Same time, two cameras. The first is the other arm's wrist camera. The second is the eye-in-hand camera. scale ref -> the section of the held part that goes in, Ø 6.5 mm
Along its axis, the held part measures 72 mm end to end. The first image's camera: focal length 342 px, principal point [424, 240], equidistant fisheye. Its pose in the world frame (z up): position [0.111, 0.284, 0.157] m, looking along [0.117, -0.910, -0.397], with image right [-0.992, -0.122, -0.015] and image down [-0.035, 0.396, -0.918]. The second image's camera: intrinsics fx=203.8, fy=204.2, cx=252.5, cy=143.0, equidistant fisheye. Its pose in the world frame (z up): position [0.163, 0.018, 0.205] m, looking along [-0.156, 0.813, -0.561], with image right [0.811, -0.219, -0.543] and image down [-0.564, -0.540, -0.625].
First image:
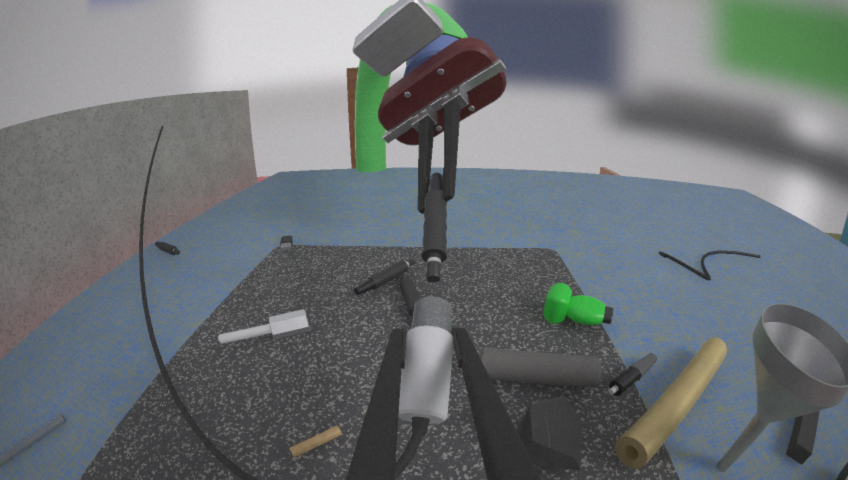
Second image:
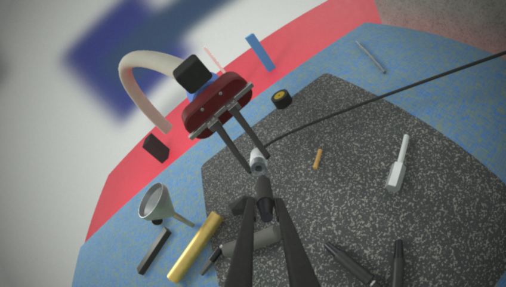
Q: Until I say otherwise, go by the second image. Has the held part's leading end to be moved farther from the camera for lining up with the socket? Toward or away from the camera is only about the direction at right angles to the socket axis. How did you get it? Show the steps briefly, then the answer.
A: The second image: tip at [262, 178], socket at [258, 169]
The first image: tip at [433, 279], socket at [433, 306]
Let g be the gap along the axis, d the offset away from the second image's camera, and s the offset to the right in the second image
s ≈ 3.6 mm
In the second image it looks 8.4 mm out along the axis: 0.36 g + 0.93 d - 0.02 s = 8.4
In the first image it looks 12.4 mm out along the axis: 0.85 g - 0.41 d - 0.32 s = 12.4
Solving: g = 17.1 mm, d = 2.5 mm
So: No
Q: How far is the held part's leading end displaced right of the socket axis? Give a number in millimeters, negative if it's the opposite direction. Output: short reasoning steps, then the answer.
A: Tip at [262, 178], socket at [258, 169]
Gap along the axis ≈ 17.1 mm
Pushed straight in, it lands at [262, 171]
Its miss has a component of 3.7 px right
Scale that way ≈ 1.02 px/mm
Offset = 3.7 / 1.02 = 3.6 mm
So: 3.6
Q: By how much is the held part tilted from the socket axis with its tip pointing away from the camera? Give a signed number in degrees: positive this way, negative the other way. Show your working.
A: If it were straight, the held part would be seen about 24° from end-on
It's seen about 19° from end-on
Its tail end leans 24 - 19 = 5° closer to the camera, so its tip points farther from the camera
So: 5
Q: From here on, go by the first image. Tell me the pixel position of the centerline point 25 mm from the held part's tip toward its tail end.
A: [434, 237]
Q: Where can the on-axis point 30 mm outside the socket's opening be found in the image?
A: [438, 252]
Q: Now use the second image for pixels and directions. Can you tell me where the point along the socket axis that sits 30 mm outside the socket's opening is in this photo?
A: [258, 181]
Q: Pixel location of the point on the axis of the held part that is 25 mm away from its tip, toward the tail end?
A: [263, 188]
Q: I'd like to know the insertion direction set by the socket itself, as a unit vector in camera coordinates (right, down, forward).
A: [0.02, -0.24, 0.97]
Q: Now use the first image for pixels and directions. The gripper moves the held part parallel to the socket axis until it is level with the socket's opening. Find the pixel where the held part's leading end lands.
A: [429, 310]
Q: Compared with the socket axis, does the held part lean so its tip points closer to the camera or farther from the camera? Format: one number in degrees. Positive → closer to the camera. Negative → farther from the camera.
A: -4
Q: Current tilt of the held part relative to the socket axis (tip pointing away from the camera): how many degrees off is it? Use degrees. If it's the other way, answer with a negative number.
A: 4
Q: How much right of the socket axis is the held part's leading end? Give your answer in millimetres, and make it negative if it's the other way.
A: -1.3
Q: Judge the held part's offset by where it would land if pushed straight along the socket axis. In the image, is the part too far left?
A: Yes
